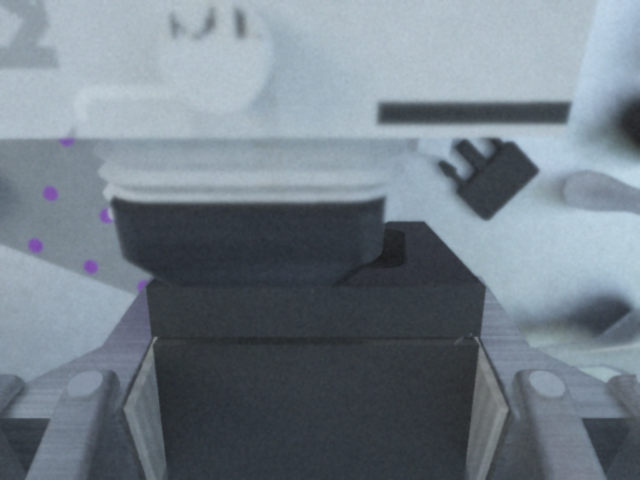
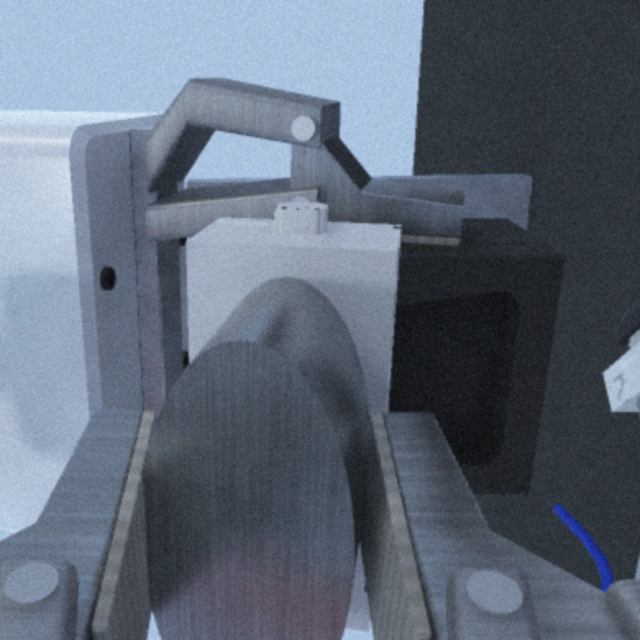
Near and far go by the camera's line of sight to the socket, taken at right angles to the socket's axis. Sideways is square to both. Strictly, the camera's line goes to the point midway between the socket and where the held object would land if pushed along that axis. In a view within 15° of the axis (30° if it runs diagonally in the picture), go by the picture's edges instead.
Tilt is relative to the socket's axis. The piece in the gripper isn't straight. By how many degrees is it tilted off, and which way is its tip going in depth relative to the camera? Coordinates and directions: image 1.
11.2°, tip away from the camera
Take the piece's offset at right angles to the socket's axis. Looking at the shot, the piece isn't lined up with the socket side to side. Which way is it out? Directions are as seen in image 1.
Left
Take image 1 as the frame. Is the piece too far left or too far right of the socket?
left
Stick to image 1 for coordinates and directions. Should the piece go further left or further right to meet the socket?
right
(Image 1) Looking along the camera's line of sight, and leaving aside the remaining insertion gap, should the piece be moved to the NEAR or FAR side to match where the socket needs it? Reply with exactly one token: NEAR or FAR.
FAR
